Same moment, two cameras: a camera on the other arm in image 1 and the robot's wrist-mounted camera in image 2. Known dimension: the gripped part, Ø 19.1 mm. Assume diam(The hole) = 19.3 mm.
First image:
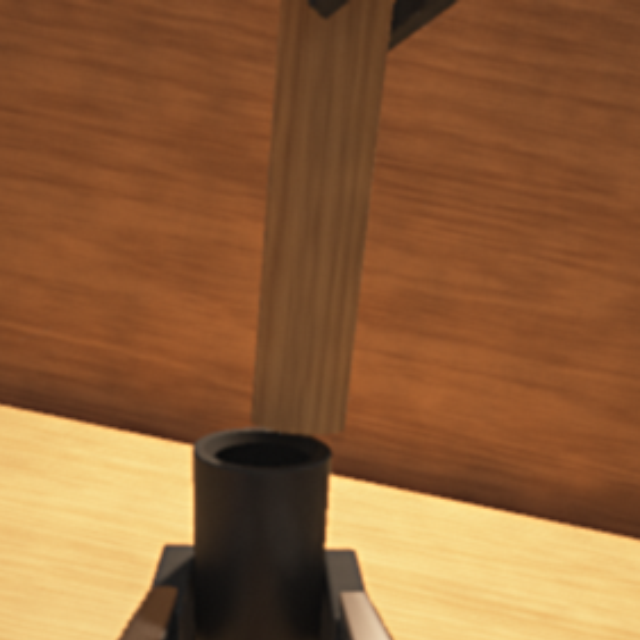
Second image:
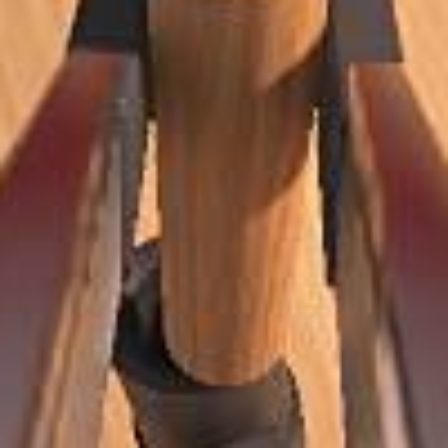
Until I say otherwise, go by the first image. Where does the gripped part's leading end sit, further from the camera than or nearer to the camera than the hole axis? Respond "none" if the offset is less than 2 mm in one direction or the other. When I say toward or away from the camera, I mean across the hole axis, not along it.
Further
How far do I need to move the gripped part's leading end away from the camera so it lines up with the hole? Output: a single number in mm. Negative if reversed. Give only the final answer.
-4.5
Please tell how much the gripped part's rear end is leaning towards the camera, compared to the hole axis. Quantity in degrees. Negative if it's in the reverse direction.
-6
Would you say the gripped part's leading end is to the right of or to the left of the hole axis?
Right
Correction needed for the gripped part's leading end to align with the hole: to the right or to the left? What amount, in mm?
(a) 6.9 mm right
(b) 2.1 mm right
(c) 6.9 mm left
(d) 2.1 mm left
c
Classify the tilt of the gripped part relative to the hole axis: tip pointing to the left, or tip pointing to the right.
Left
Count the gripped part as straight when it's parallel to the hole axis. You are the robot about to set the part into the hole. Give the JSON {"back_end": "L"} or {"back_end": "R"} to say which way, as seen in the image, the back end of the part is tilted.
{"back_end": "R"}
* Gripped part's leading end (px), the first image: (297, 424)
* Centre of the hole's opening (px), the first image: (262, 447)
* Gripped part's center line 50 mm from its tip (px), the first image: (322, 147)
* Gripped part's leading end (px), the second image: (226, 325)
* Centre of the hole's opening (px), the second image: (186, 307)
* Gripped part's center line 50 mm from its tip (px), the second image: (231, 173)
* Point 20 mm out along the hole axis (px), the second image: (170, 252)
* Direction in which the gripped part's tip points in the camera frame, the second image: [-0.04, 0.57, 0.82]
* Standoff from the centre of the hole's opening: 3.7 mm
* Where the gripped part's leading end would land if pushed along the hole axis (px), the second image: (228, 335)
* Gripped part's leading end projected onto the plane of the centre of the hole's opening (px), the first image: (296, 442)
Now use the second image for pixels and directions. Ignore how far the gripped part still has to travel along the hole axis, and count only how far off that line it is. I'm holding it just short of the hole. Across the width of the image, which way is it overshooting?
To the right.
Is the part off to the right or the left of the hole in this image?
The right
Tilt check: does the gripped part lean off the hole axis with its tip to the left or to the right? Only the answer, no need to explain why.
Left
